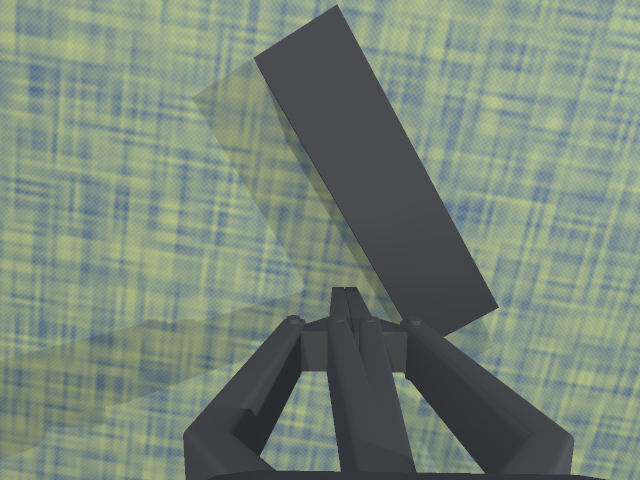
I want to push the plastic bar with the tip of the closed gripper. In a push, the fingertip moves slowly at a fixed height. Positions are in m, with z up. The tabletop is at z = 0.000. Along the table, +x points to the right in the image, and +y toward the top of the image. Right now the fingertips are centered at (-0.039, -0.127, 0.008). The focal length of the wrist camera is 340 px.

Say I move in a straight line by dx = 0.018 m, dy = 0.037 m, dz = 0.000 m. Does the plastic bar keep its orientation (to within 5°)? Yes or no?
No

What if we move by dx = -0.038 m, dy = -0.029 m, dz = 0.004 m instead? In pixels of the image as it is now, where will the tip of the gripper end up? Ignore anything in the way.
(265, 360)
